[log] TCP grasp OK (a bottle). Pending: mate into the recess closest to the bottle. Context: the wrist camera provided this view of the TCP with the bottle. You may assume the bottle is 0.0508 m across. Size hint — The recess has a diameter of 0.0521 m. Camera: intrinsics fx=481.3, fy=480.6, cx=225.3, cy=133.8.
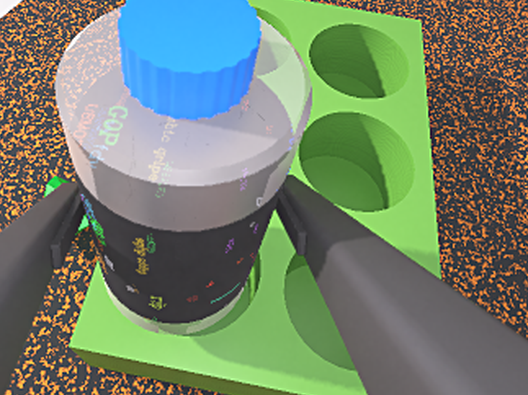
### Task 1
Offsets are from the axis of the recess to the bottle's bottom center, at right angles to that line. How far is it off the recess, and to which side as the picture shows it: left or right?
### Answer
6 mm to the left
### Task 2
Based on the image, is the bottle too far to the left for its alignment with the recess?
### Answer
Yes
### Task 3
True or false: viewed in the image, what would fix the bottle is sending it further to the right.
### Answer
True
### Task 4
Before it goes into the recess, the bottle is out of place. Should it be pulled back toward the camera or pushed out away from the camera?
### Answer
Pushed out
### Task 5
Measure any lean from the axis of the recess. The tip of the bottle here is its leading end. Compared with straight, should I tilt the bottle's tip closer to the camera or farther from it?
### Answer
Farther from the camera.
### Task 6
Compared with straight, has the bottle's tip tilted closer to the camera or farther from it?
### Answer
Closer to the camera.
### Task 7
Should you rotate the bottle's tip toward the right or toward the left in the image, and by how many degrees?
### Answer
Toward the right, 2°
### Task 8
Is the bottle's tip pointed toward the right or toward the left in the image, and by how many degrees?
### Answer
Toward the left, 2°
